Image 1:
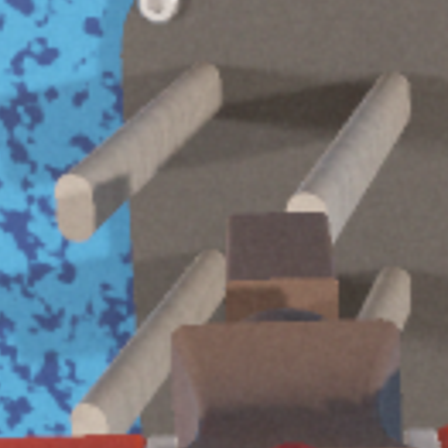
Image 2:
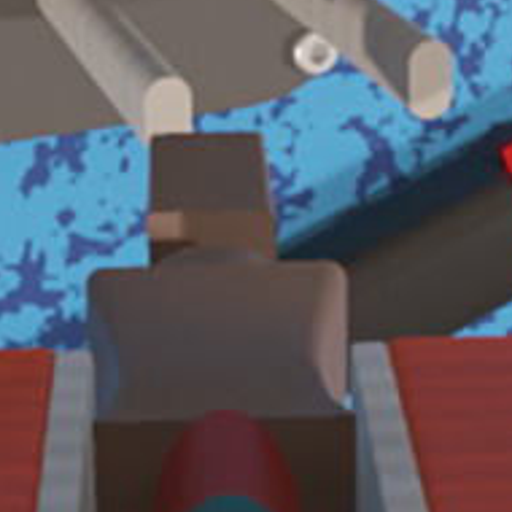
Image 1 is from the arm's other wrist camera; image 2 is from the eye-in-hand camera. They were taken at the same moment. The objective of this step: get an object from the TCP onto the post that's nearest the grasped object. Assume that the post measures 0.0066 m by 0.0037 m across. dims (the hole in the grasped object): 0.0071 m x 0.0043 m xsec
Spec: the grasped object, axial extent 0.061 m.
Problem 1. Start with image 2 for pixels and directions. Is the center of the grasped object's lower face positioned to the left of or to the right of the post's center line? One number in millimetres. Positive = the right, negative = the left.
-1

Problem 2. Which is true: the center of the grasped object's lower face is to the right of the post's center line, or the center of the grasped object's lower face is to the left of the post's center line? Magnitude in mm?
1 mm left

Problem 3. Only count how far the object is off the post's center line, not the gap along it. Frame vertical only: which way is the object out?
Toward the bottom

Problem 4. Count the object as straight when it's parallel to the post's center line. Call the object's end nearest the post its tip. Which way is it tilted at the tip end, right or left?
right

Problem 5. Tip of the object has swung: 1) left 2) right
2
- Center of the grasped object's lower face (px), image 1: x=279, y=275
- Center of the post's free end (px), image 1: x=307, y=228
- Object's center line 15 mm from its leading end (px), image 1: x=284, y=365
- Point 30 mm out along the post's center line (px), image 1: x=195, y=396
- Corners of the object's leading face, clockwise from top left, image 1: x=226, y=212, x=328, y=209, x=330, y=336, x=231, y=339
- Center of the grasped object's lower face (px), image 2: x=208, y=202
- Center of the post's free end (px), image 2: x=168, y=118
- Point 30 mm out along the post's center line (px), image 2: x=316, y=295
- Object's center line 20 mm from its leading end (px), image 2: x=216, y=352
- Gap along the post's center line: 13 mm
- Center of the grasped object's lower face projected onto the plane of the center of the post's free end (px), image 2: x=155, y=136
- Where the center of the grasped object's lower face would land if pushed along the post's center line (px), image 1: x=318, y=215

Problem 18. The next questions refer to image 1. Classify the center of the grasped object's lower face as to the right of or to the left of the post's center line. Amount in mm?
1 mm right
